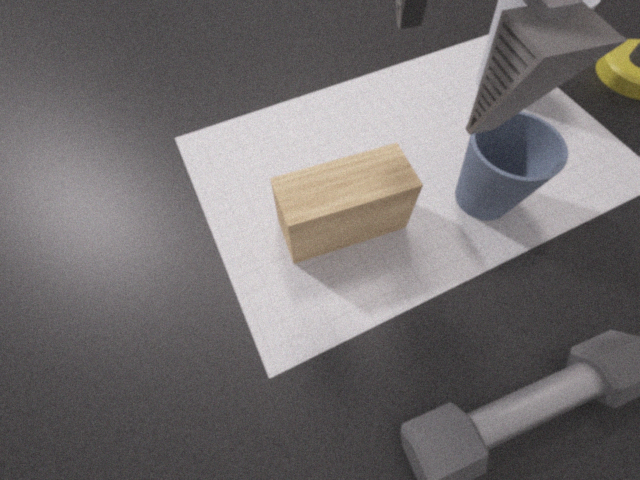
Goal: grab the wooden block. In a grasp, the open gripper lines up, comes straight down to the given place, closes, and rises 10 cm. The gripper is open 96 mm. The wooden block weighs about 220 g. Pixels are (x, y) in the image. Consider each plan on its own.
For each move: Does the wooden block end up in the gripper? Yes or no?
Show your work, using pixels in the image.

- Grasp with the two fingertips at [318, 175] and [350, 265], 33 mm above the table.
Way in: clear.
The fingers overlap it by 34 mm from their tips.
Width at the pads: 49 mm
Once gripped, the pads press on it about 5° from head-on.
Weight: about 220 g
Center of mass: [343, 205], 13 mm horizontally from the middle of where it's gripped
The pads can hold that.
Answer: Yes

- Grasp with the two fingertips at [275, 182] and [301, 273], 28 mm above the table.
Way in: clear.
The fingers overlap it by 39 mm from their tips.
Width at the pads: 48 mm
Once gripped, the pads press on it head-on.
Weight: about 220 g
Center of mass: [343, 205], 54 mm horizontally from the middle of where it's gripped
The pads can hold that.
Answer: Yes

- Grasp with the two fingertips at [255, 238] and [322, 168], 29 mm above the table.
Way in: clear.
The fingers overlap it by 38 mm from their tips.
They meet a corner or a slope.
That's too steep for friction to hold.
Answer: No

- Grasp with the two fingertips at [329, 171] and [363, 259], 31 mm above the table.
Way in: clear.
The fingers overlap it by 37 mm from their tips.
Width at the pads: 48 mm
Once gripped, the pads press on it head-on.
Weight: about 220 g
Center of mass: [343, 205], 1 mm horizontally from the middle of where it's gripped
The pads can hold that.
Answer: Yes

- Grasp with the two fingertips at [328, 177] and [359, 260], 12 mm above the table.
Way in: clear.
The fingers overlap it by 56 mm from their tips.
Width at the pads: 48 mm
Once gripped, the pads press on it head-on.
Weight: about 220 g
Center of mass: [343, 205], 1 mm horizontally from the middle of where it's gripped
The pads can hold that.
Answer: Yes

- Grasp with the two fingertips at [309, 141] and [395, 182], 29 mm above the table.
Way in: a finger hits the wooden block at [404, 154].
Answer: No

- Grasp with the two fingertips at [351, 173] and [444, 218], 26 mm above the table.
Way in: clear.
The fingers overlap it by 41 mm from their tips.
They meet a corner or a slope.
That's too steep for friction to hold.
Answer: No

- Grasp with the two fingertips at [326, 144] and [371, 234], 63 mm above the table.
Way in: clear.
The fingers overlap it by 4 mm from their tips.
Width at the pads: 48 mm
Once gripped, the pads press on it head-on.
Weight: about 220 g
Center of mass: [343, 205], 1 mm horizontally from the middle of where it's gripped
The pads can hold that.
Answer: Yes
